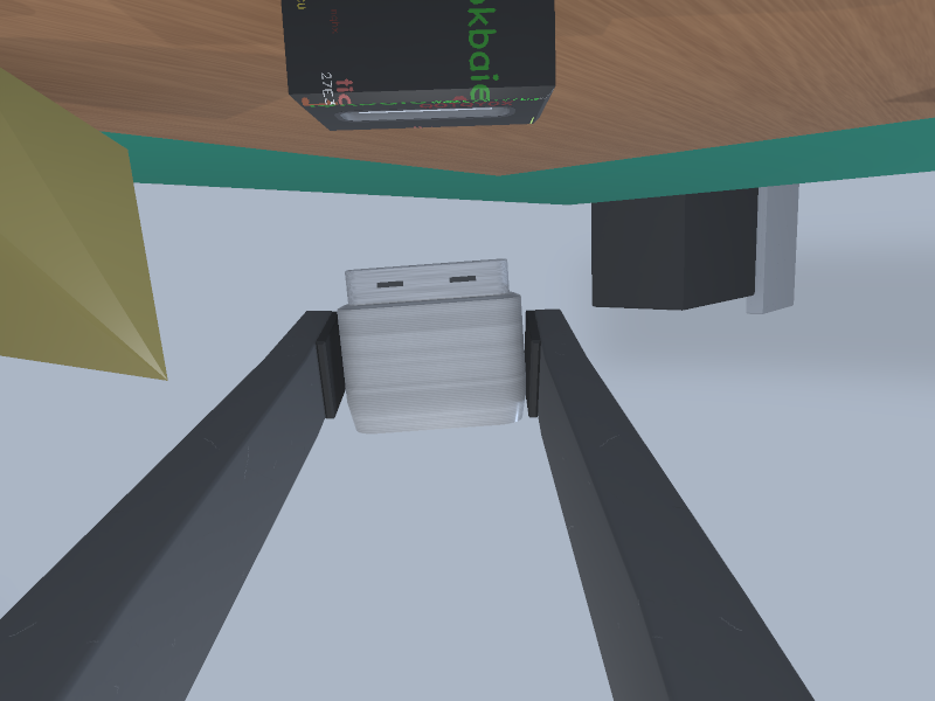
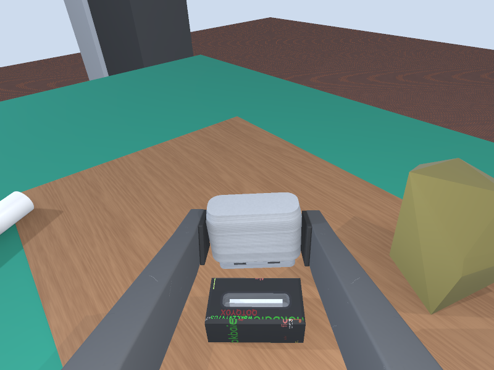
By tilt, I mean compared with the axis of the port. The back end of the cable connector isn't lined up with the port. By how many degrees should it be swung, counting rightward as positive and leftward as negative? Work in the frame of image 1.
-2°
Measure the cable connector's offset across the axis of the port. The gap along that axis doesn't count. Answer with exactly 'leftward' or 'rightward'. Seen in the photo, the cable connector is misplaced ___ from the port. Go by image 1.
leftward
